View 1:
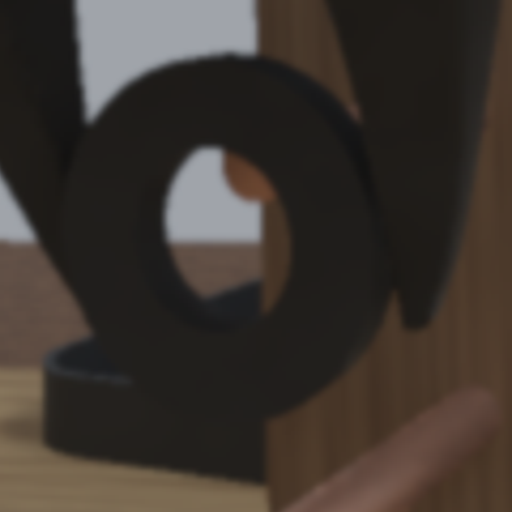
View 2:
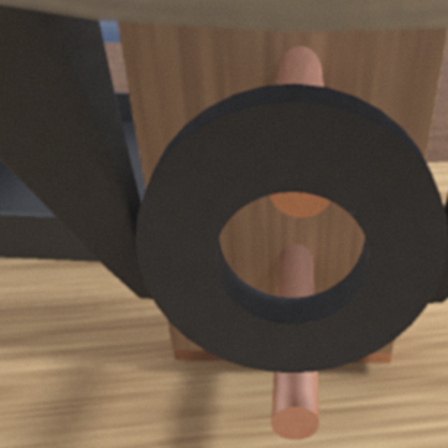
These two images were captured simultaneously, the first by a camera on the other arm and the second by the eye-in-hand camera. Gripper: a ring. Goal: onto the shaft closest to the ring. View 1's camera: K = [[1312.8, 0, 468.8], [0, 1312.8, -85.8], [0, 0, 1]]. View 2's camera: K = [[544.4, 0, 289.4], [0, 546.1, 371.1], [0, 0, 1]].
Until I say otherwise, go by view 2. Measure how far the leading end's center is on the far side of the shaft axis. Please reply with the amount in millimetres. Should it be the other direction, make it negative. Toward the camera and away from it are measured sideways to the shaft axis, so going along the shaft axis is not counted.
6.6
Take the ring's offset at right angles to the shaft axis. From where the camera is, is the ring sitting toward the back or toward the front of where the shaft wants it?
back
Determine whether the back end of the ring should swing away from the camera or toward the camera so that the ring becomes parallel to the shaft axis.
toward
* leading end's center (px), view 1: [240, 227]
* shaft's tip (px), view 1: [254, 163]
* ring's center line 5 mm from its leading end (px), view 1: [214, 238]
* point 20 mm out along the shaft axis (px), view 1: [138, 189]
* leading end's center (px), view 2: [291, 239]
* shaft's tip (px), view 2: [301, 185]
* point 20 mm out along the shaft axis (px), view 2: [302, 270]
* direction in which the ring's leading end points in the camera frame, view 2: [0.00, -0.71, 0.71]
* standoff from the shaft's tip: 1.3 mm
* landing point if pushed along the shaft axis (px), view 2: [292, 234]
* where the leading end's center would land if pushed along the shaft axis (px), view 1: [247, 225]
